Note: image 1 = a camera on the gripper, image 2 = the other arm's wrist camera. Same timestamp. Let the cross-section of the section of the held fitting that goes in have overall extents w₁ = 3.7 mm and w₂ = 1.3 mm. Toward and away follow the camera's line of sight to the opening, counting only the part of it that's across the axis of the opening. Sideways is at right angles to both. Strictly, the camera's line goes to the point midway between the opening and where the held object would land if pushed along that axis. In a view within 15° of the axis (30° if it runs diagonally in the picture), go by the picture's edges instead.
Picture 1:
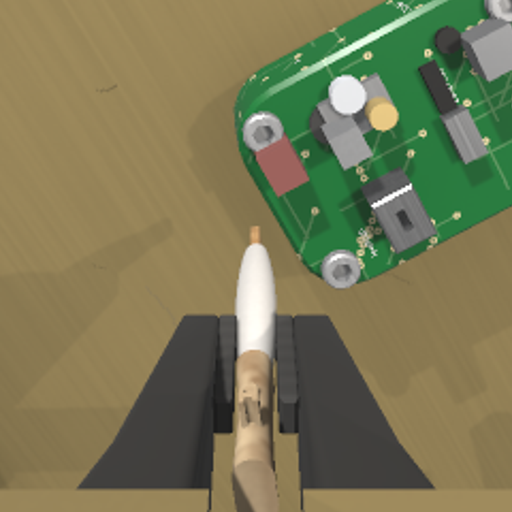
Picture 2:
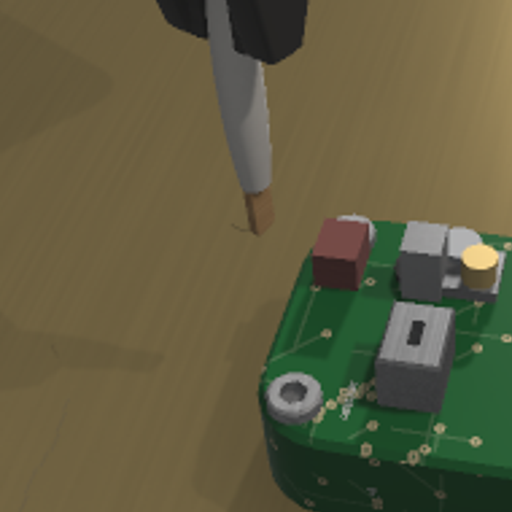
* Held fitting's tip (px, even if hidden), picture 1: [256, 235]
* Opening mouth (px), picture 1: [404, 220]
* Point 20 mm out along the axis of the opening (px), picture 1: [444, 286]
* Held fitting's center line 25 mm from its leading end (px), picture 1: [256, 324]
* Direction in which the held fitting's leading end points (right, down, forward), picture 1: [0.00, -0.22, 0.98]
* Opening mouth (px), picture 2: [416, 333]
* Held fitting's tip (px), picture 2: [263, 228]
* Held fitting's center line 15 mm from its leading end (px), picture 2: [246, 125]
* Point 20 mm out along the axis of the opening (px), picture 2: [413, 200]
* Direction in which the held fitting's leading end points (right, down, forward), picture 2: [0.06, 0.74, 0.67]
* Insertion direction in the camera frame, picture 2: [0.02, 0.69, 0.73]
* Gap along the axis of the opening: 2.7 mm
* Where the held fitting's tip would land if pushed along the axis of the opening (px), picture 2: [265, 245]
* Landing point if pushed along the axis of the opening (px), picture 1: [255, 227]
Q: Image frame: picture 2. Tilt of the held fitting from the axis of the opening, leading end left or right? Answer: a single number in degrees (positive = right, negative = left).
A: 2
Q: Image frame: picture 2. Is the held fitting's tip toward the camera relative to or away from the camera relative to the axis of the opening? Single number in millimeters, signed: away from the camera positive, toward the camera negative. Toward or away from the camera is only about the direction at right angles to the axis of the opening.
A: 16.8
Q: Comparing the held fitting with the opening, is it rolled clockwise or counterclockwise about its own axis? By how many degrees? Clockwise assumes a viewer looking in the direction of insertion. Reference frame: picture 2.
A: 21 deg clockwise
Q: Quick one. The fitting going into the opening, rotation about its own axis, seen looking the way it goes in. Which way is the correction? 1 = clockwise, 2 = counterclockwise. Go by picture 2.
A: 2
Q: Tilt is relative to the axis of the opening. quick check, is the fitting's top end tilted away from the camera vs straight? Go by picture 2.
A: yes
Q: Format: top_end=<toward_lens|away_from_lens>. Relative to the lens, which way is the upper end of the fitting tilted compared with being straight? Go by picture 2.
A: top_end=away_from_lens
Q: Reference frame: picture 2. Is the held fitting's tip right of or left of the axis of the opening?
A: Left
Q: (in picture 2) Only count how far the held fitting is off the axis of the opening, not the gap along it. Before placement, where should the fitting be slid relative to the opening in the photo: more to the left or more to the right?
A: It should be slid more to the right.
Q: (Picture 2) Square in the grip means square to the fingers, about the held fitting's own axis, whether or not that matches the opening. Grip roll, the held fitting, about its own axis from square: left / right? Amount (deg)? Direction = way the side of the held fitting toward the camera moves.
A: 7 deg right
